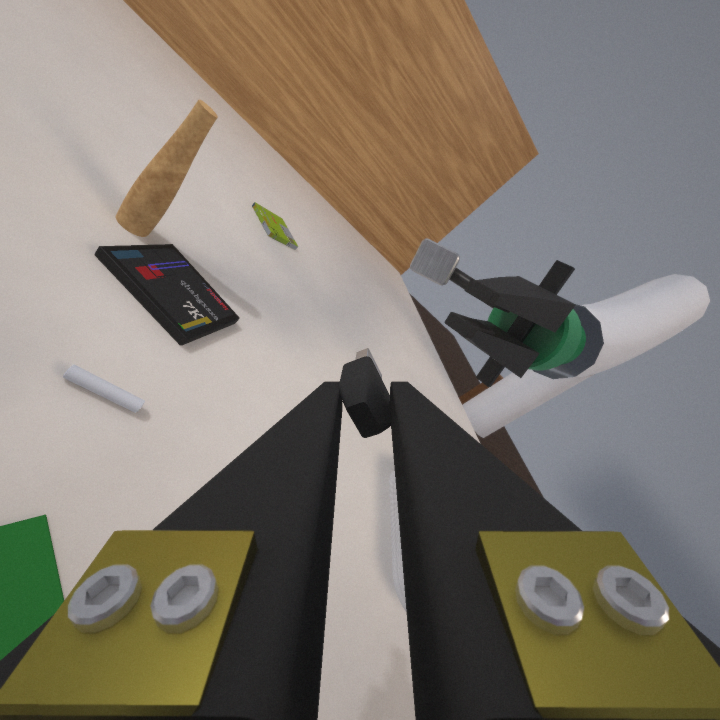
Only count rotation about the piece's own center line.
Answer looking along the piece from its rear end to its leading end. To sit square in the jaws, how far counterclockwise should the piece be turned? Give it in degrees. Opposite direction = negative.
-24

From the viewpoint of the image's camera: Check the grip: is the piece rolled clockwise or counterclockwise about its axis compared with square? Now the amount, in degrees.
counterclockwise, 24 degrees

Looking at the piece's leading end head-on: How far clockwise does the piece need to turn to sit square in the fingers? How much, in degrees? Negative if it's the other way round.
-24
